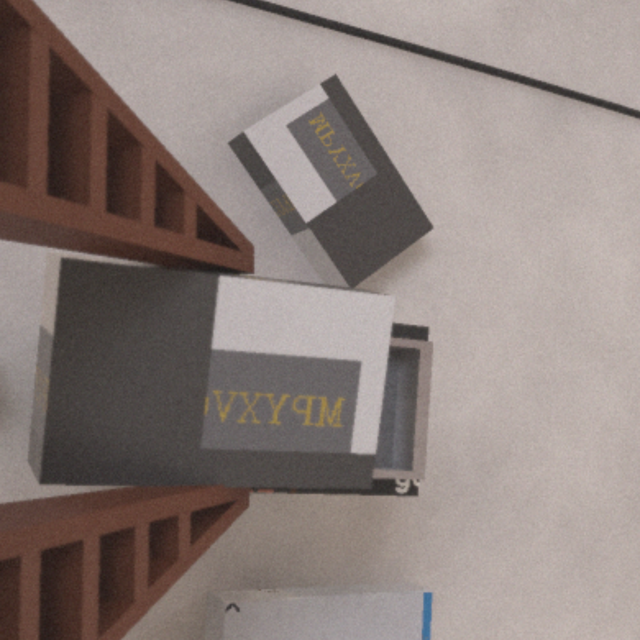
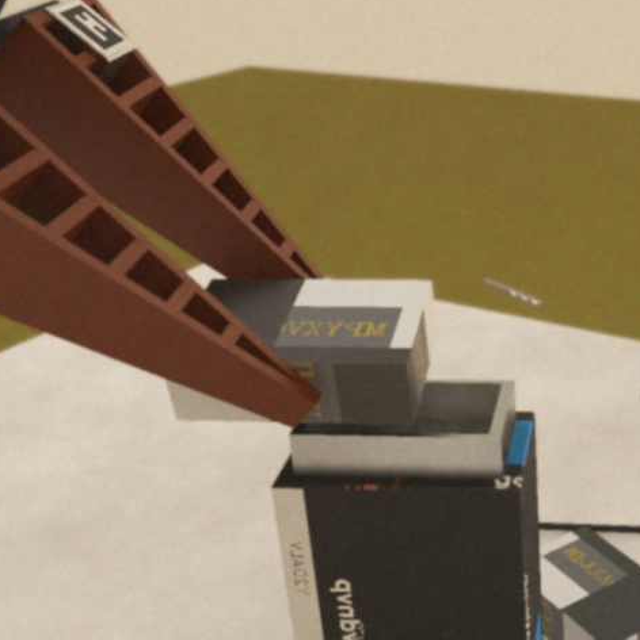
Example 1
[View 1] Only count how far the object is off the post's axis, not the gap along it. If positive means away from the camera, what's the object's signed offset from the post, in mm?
-21 mm
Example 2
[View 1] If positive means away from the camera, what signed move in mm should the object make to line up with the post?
+21 mm
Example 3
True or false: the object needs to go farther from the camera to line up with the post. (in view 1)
True
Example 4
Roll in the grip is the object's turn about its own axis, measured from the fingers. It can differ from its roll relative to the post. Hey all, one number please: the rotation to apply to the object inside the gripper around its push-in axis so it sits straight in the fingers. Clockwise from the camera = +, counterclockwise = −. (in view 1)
-3°
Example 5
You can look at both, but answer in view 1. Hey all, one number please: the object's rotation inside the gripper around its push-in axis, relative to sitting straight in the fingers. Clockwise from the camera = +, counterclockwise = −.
3°
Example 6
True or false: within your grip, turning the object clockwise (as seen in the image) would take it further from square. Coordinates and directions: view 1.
True
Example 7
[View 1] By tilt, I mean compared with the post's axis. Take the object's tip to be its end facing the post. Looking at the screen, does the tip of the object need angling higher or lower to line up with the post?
Lower
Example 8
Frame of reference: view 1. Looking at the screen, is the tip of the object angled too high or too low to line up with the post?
Too high
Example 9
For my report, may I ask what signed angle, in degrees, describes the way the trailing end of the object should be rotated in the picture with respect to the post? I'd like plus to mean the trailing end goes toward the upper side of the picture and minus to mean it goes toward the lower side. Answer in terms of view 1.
+10°
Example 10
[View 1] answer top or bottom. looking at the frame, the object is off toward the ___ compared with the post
top
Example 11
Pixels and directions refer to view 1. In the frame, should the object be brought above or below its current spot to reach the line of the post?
Below
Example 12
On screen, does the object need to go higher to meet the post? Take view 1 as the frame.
No
